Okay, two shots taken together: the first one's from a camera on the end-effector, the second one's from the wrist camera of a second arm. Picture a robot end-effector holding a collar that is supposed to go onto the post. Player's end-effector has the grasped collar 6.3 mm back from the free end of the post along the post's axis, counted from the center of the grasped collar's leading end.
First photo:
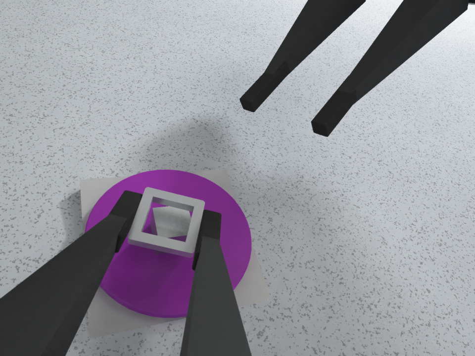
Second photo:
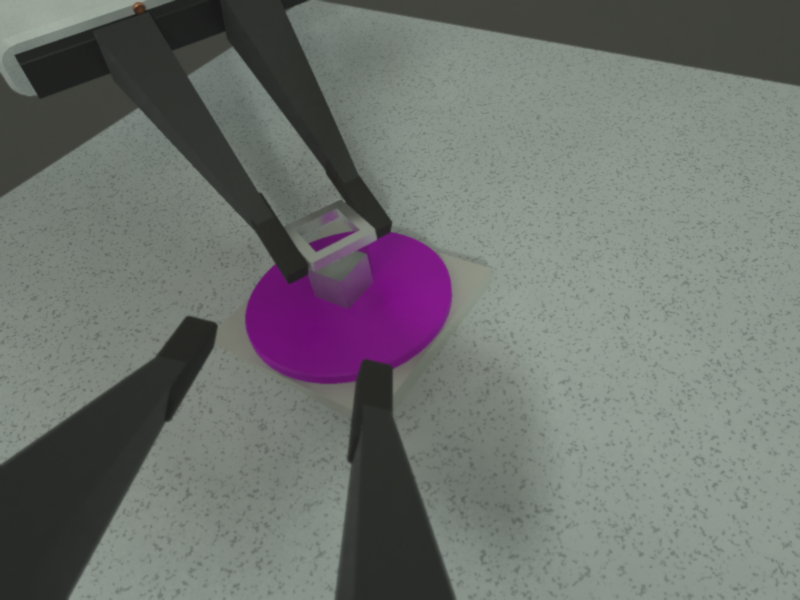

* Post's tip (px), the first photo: [173, 220]
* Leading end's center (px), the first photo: [167, 223]
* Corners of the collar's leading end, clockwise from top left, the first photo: [145, 192], [203, 206], [192, 258], [126, 243]
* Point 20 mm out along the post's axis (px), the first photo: [179, 195]
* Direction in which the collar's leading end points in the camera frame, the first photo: [-0.24, 0.62, 0.74]
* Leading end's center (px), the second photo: [329, 238]
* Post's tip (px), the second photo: [336, 261]
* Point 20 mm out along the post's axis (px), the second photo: [324, 218]
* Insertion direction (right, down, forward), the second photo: [0.15, 0.72, 0.68]
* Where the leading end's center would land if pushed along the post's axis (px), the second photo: [333, 251]
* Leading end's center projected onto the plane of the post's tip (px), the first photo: [166, 231]
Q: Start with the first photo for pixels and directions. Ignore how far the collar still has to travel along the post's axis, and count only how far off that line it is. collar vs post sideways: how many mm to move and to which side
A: 2.2 mm, right
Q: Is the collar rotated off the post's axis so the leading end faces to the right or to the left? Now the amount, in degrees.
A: 0°
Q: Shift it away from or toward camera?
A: Away
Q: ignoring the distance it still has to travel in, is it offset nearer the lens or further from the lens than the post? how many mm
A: nearer the lens, 6.2 mm
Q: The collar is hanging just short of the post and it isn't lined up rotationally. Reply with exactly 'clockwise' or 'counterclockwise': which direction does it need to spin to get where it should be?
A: counterclockwise
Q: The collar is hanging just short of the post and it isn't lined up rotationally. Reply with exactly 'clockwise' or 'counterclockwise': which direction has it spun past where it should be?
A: clockwise
